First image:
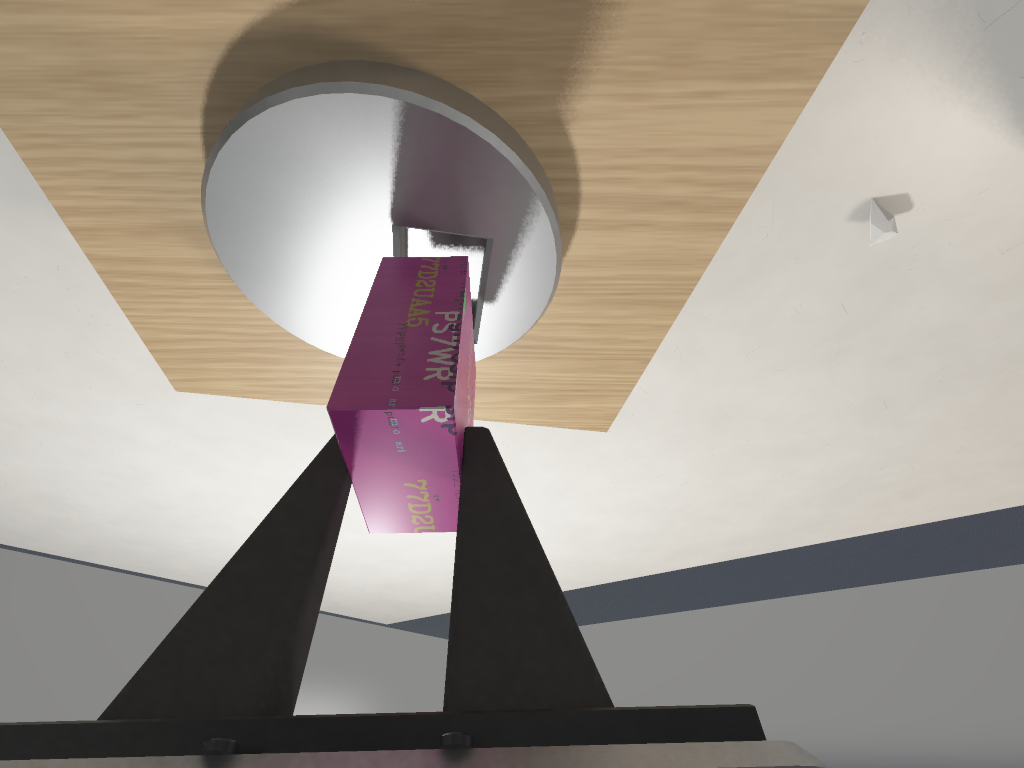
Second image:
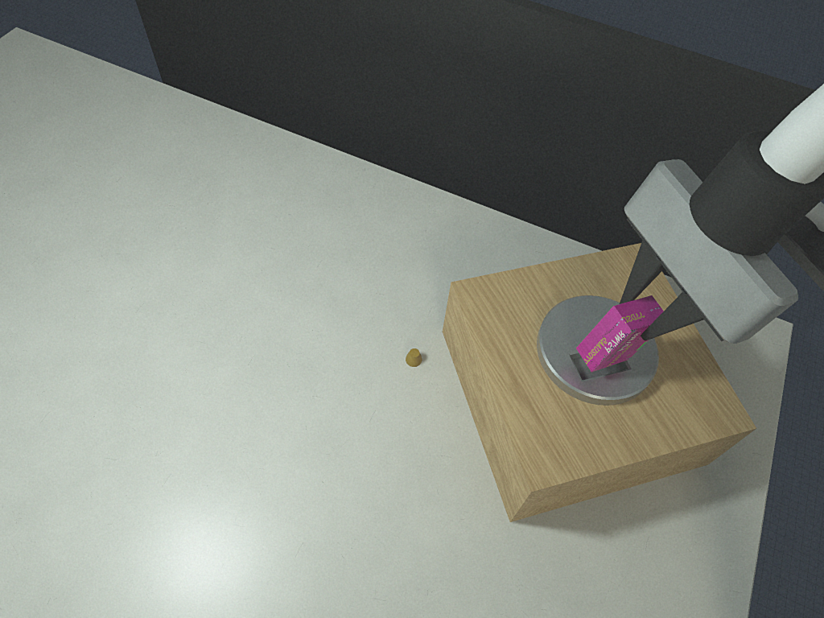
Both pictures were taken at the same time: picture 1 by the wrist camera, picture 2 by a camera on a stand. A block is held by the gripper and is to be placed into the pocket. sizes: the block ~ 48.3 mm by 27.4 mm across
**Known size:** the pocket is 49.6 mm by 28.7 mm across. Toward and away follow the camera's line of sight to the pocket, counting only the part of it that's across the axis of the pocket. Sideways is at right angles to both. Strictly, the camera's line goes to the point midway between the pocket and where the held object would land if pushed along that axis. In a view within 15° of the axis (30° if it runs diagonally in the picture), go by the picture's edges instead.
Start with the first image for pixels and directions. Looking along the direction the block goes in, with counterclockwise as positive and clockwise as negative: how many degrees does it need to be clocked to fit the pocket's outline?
-9°
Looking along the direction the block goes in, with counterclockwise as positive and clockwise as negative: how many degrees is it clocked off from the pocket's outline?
9°
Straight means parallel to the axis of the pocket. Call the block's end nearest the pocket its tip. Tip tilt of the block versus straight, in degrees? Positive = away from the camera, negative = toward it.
+13°
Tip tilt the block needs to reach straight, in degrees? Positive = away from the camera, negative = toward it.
-13°
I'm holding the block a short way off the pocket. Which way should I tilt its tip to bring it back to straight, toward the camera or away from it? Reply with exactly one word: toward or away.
toward
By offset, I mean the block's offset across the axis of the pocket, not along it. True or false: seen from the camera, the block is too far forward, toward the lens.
False
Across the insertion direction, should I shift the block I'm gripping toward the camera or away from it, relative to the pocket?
I should shift it toward the camera.
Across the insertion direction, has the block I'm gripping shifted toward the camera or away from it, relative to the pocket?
It has shifted away from the camera.
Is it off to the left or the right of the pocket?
left
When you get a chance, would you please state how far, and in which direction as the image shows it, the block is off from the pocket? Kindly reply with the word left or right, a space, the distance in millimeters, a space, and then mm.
left 0.9 mm
